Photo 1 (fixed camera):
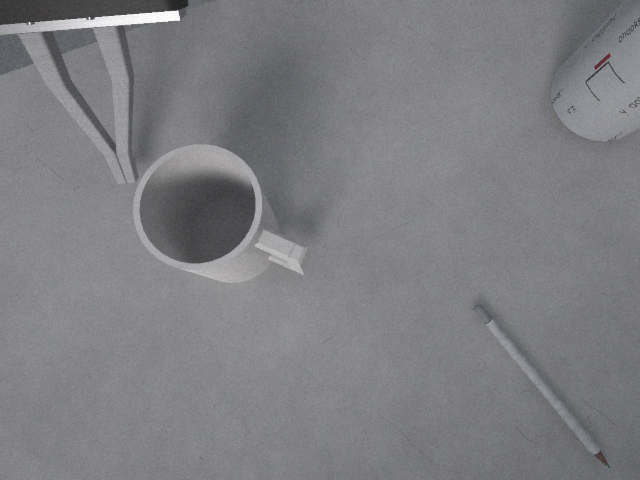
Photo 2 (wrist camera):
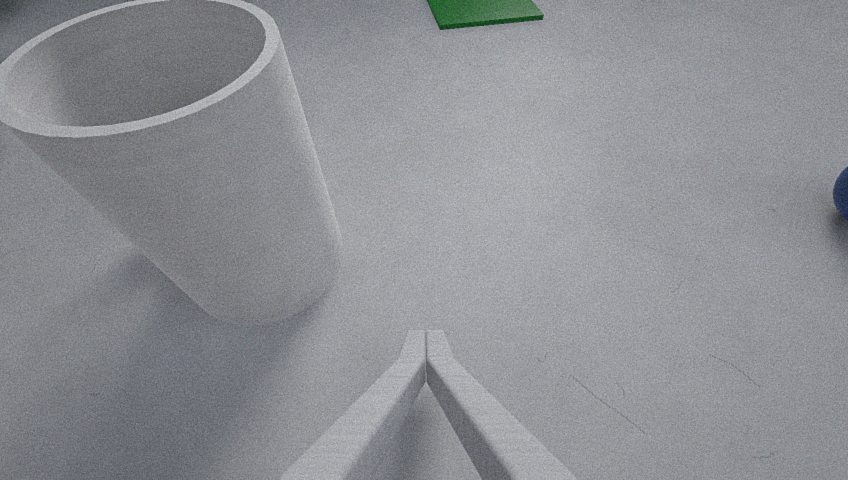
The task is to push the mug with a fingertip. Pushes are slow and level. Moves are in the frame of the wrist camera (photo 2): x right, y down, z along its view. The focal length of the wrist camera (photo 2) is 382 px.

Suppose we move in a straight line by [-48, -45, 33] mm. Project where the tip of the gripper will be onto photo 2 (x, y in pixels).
[318, 223]

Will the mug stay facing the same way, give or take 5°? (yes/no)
no
